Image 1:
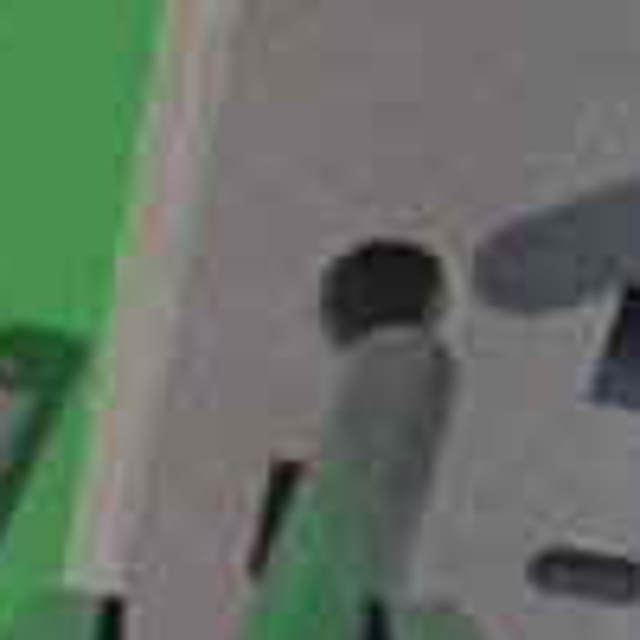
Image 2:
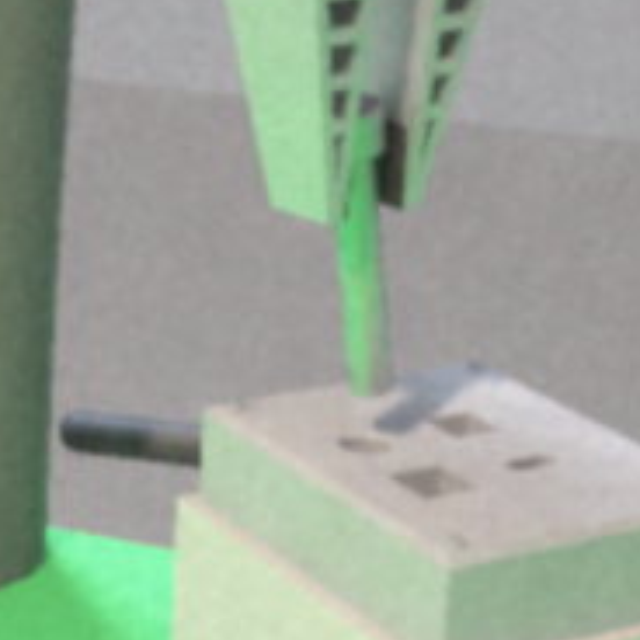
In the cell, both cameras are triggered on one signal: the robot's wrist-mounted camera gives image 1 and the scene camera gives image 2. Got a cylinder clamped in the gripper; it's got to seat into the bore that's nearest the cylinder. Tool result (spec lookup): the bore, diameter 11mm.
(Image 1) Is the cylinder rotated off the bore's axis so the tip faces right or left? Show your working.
Tip at [402, 376]
30 mm back along its center line: [332, 587]
If it were straight, that would be at [428, 583]
The difference has a component of 96.6 px left
At about 14.82 px/mm, that's 96.6 / 14.82 = 6.5 mm
Its tail end leans asin(6.5 / 30) = 13° that way, so its tip points right
Answer: right

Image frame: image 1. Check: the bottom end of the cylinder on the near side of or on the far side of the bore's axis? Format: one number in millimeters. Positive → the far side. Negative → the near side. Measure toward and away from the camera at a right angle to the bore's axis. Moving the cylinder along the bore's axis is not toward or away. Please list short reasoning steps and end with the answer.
Image 1: tip at [402, 376], bore at [390, 302]
Image 2: tip at [372, 386], bore at [365, 442]
Let g be the gap along the axis, d the offset away from image 1's camera, and s the offset to the right in image 1
s ≈ 0.2 mm
In image 1 it looks 6.0 mm out along the axis: 0.43 g + 0.9 d = 6.0
In image 2 it looks 11.6 mm out along the axis: 0.93 g - 0.2 d + 0.29 s = 11.6
Solving: g = 12.6 mm, d = 0.7 mm
Answer: 0.7
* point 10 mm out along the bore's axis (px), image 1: [396, 355]
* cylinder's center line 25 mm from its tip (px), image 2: [362, 280]
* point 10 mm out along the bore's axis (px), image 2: [368, 397]
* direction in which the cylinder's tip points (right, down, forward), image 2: [0.12, 0.93, 0.36]
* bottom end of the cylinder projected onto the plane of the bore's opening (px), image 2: [369, 442]
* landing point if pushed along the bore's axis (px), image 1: [393, 309]
